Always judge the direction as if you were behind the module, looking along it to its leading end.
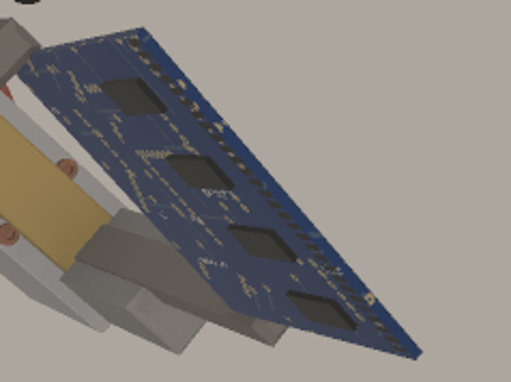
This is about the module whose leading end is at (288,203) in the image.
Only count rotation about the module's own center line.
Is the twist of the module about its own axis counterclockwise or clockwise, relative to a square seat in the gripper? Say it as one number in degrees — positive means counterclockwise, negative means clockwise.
5
